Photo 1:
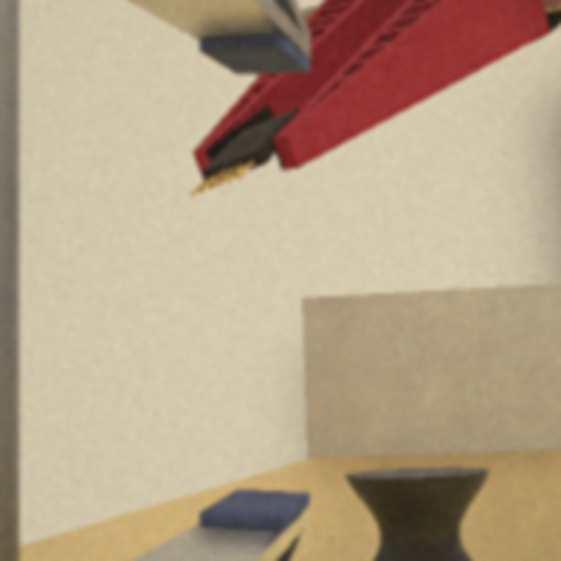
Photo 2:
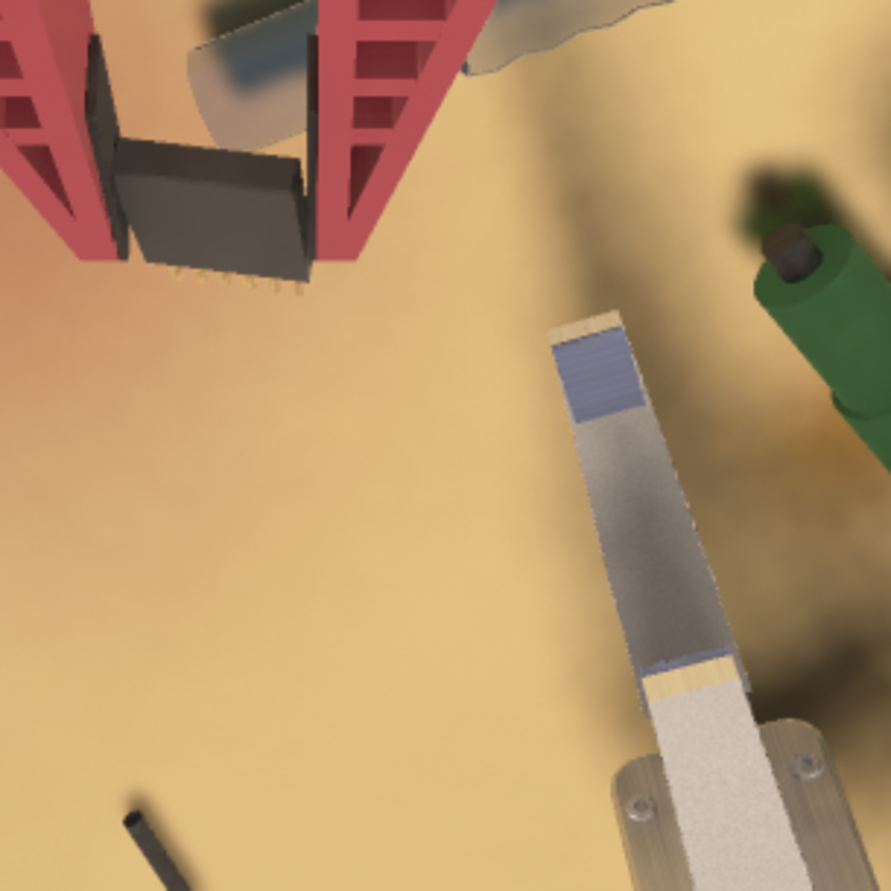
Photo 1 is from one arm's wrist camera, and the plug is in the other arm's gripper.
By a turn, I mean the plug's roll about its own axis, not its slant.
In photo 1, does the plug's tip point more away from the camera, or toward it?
toward
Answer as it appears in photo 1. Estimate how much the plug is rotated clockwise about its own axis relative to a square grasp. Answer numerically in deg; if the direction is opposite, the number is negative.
-9
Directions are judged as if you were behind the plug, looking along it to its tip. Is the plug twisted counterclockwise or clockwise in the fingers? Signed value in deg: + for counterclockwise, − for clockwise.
-9
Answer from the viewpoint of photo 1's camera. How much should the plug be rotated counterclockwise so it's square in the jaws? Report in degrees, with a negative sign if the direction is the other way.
-9
